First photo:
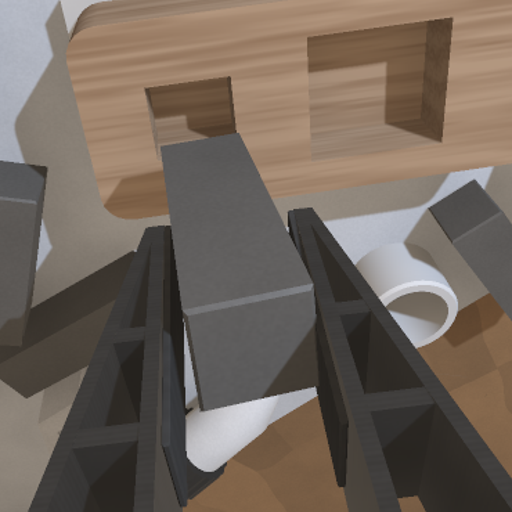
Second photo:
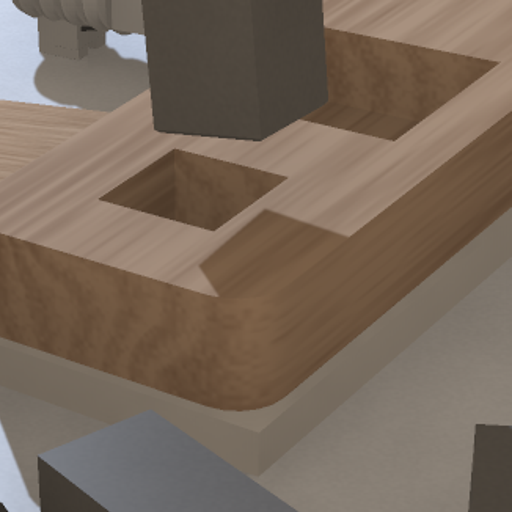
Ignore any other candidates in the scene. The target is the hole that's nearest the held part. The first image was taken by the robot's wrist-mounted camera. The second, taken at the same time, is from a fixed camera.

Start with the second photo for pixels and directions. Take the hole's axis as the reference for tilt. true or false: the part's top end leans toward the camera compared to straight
false
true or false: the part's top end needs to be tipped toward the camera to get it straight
true
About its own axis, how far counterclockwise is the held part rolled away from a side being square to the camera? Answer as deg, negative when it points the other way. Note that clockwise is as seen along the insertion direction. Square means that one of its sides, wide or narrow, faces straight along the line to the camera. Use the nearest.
-34
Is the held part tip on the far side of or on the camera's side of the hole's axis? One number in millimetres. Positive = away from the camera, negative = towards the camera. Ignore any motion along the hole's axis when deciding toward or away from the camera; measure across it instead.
-3.0
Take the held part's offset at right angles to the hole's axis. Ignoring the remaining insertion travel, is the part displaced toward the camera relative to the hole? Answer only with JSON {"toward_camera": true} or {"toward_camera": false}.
{"toward_camera": true}
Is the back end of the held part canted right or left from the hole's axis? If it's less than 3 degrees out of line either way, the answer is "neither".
left
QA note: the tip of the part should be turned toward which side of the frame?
Left
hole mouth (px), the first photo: (193,119)
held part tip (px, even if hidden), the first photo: (204,173)
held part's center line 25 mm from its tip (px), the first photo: (223,238)
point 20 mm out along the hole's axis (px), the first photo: (199,170)
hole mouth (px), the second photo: (193,188)
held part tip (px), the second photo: (241,119)
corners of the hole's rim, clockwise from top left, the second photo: (97,199), (174,148), (289,177), (213,231)
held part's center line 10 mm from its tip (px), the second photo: (235,44)
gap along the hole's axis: 11.3 mm
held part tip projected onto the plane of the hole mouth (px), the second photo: (240,197)
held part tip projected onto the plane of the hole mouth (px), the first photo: (200,145)
